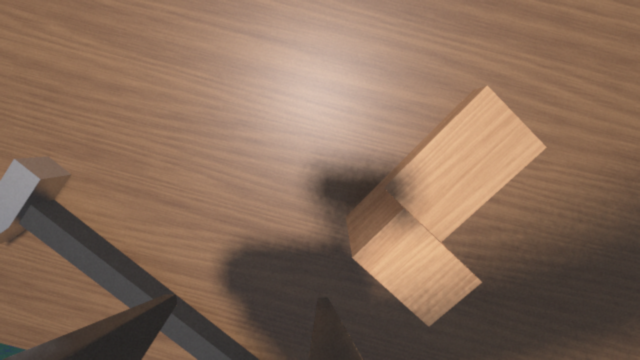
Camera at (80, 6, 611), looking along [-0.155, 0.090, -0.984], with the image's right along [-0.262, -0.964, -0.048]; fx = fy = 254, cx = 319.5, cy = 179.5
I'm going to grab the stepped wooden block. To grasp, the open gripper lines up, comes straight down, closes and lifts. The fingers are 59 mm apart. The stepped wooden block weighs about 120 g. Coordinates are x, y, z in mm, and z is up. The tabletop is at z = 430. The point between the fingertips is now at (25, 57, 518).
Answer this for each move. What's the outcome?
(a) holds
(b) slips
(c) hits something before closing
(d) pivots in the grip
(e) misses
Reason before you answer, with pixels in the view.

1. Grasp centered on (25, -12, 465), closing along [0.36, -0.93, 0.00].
Open fingertips: (344, 246) and (428, 190)
Their height above the table: 35 mm
Way in: clear.
The fingers overlap it by 28 mm from their tips.
Width at the pads: 37 mm
Once gripped, the pads press on it about 5° from head-on.
Weight: about 120 g
Center of mass: (423, 212), 31 mm horizontally from the middle of where it's gripped
The pads can hold that.
Answer: a
